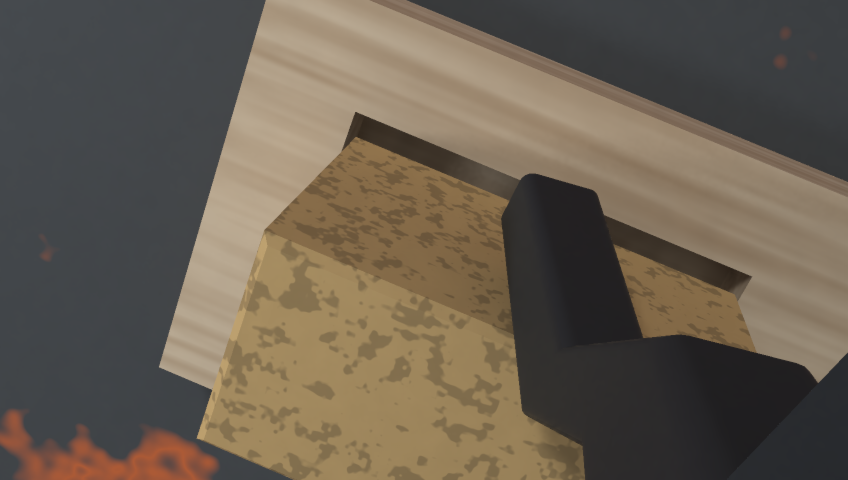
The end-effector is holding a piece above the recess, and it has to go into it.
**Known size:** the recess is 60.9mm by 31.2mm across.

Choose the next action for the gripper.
It's lined up and straight, so slide it straight in.
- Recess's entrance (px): x=510, y=285
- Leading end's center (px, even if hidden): x=507, y=293
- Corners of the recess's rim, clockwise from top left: x=355, y=111, x=752, y=276, x=653, y=445, x=291, y=293
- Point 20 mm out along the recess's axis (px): x=498, y=347
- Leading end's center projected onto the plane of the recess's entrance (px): x=509, y=285
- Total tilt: 0°
